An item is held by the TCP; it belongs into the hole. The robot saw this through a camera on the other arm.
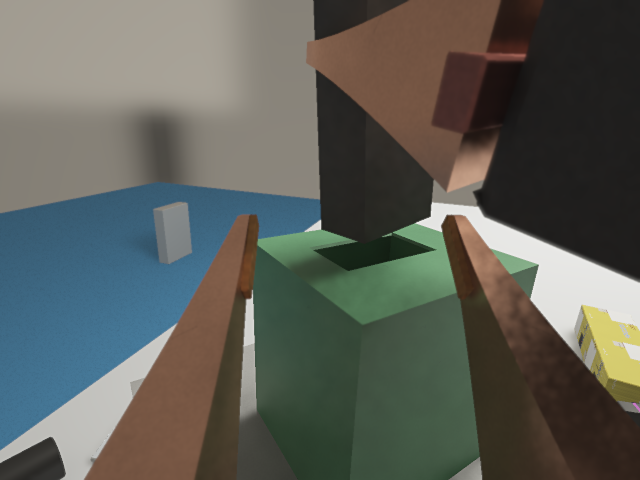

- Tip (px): [377, 223]
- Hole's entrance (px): [373, 248]
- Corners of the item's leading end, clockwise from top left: [321, 229], [387, 207], [430, 216], [364, 243]
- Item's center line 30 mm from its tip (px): [379, 141]
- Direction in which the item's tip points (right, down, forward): [0.04, 0.93, 0.36]
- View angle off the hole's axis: 70.3°
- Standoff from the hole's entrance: 11 mm
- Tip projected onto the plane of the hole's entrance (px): [375, 249]
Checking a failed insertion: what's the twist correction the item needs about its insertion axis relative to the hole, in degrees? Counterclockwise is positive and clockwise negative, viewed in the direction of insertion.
-9.6°
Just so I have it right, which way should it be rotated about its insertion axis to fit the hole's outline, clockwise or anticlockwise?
Clockwise
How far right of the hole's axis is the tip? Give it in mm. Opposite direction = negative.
1
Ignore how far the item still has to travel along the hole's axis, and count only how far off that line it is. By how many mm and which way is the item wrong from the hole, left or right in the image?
1 mm right
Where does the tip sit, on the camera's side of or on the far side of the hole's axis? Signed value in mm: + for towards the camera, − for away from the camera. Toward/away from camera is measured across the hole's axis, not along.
1
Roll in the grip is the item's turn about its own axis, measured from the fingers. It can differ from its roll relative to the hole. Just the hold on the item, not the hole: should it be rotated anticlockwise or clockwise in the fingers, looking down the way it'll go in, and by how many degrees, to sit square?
Clockwise, 2.6°
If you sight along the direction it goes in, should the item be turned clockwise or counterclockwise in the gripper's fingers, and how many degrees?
Clockwise, 2.6 degrees
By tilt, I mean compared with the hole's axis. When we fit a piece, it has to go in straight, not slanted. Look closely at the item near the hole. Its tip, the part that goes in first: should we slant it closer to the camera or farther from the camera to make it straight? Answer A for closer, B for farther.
A
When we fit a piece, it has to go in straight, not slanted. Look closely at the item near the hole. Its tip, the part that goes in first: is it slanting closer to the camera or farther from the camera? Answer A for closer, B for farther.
B
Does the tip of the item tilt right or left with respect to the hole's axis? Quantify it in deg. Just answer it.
Right, 3.4°
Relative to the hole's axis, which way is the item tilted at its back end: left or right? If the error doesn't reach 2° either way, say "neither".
Left
